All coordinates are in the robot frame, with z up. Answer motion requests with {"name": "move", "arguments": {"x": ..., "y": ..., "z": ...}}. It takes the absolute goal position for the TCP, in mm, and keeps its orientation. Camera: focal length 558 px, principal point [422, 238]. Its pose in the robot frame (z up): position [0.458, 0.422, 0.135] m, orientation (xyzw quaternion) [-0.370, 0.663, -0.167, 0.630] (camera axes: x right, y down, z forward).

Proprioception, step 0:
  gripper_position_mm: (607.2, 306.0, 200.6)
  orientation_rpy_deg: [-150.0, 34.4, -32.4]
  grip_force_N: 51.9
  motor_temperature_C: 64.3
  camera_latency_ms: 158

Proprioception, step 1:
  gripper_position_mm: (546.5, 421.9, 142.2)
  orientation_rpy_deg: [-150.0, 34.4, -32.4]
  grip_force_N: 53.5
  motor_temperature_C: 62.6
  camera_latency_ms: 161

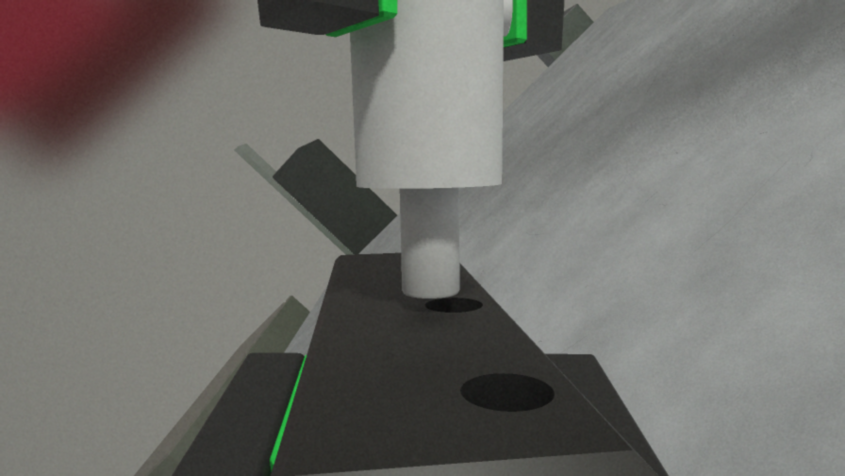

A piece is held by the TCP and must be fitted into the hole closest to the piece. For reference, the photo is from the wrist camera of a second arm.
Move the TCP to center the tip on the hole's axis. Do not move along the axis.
{"name": "move", "arguments": {"x": 548.4, "y": 419.5, "z": 139.5}}
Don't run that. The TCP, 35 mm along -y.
{"name": "move", "arguments": {"x": 546.5, "y": 386.9, "z": 142.2}}
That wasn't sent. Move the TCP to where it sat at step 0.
{"name": "move", "arguments": {"x": 607.2, "y": 306.0, "z": 200.6}}
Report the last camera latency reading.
161 ms
